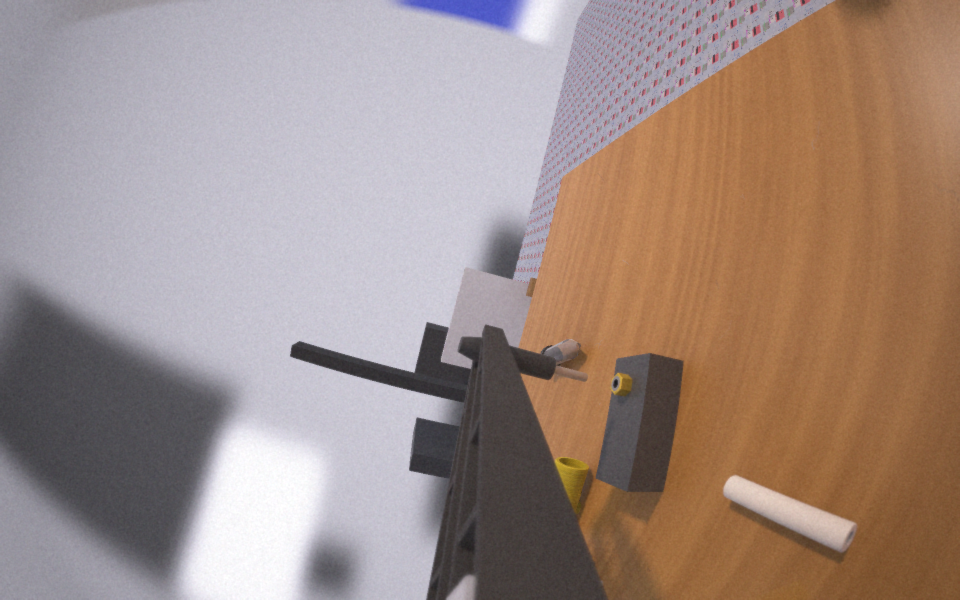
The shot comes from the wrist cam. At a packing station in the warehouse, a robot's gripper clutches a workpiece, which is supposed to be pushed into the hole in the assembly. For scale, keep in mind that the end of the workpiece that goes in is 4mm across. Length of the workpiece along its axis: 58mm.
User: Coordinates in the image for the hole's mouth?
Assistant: x=615, y=383

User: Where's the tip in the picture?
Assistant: x=586, y=377

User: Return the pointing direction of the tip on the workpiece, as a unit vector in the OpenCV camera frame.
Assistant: [0.94, 0.29, 0.17]

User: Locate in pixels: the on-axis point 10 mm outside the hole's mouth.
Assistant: x=597, y=379

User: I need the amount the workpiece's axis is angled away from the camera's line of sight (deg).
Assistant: 61.7

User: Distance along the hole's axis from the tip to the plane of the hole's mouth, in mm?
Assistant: 15.6 mm

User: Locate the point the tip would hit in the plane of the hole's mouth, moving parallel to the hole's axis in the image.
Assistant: x=615, y=383

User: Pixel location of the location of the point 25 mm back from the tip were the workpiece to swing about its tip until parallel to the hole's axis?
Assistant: x=534, y=367

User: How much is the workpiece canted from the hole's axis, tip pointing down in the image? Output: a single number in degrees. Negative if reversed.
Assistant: 2.2

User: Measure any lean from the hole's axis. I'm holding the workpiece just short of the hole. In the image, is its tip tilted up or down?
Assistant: Down

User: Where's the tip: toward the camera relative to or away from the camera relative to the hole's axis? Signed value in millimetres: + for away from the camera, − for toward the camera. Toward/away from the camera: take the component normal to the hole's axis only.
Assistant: 0.0

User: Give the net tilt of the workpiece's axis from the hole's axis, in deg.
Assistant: 2.9
